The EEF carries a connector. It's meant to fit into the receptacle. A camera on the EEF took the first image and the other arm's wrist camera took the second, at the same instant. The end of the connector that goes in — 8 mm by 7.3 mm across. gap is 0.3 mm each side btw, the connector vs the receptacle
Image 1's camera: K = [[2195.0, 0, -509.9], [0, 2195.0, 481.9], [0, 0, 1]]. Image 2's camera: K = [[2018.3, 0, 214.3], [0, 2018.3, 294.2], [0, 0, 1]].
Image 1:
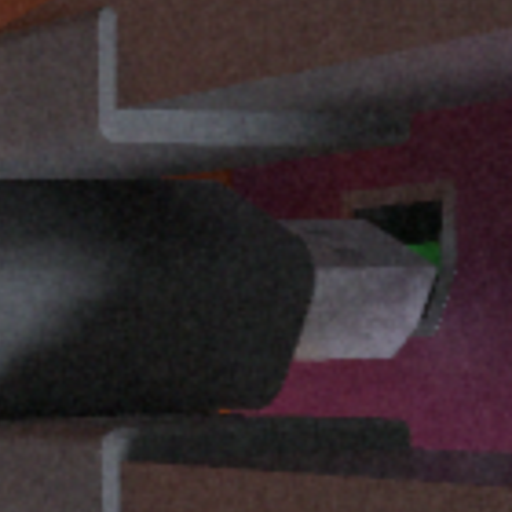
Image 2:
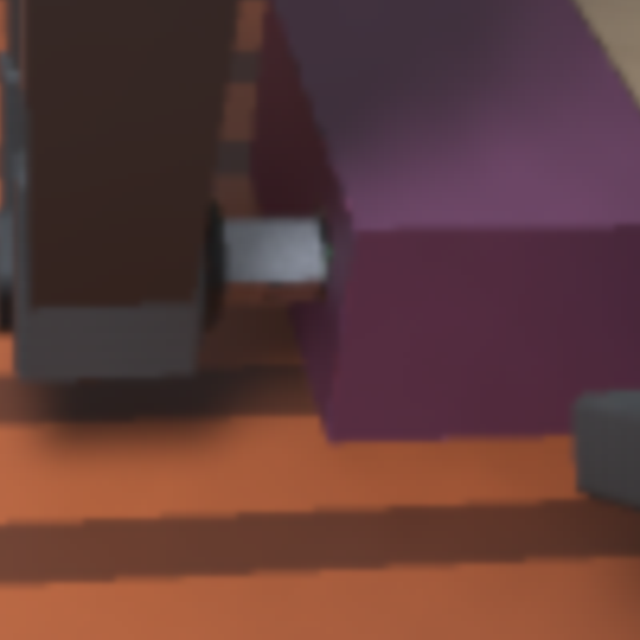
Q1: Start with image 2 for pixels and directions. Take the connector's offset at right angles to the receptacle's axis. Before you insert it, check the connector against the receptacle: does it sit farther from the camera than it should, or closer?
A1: Closer
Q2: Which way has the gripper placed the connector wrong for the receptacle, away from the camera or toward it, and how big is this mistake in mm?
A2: Toward the camera, 1.7 mm.
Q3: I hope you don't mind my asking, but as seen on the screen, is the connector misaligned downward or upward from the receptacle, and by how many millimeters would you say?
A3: Downward, 1.1 mm
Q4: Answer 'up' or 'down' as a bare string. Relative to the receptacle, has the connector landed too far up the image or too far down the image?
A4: down
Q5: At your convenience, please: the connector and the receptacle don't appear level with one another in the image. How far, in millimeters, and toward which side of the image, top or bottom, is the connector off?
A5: Toward the bottom, 1.1 mm
